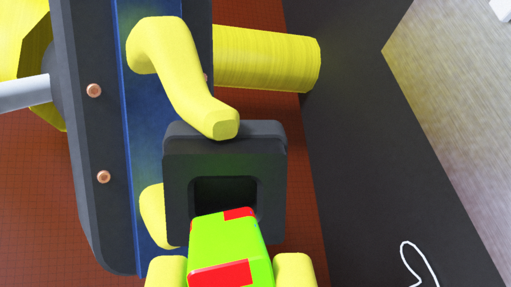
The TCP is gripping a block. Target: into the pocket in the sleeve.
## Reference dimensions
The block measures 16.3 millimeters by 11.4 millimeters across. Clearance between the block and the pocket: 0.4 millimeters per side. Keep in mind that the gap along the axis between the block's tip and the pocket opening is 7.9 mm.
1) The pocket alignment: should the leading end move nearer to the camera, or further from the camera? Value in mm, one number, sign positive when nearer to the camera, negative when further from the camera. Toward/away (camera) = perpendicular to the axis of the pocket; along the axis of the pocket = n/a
4.7

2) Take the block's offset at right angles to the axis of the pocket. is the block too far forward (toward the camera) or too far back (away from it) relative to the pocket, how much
too far back, 4.7 mm

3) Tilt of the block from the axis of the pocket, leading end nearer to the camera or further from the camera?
further

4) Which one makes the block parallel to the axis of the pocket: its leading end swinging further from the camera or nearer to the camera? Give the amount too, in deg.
nearer, 11°

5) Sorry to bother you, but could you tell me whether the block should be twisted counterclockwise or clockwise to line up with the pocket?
Clockwise

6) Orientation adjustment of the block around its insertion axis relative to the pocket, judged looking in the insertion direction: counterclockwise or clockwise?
clockwise
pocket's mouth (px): [225, 201]
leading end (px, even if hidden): [225, 232]
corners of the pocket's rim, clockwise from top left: [193, 181], [257, 180], [257, 220], [194, 221]
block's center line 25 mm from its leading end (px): [230, 275]
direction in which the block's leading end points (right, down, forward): [-0.11, -0.16, 0.98]
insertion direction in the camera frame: [-0.05, -0.36, 0.93]
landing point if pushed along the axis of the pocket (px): [225, 216]
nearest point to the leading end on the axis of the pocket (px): [225, 216]
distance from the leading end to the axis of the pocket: 4.7 mm
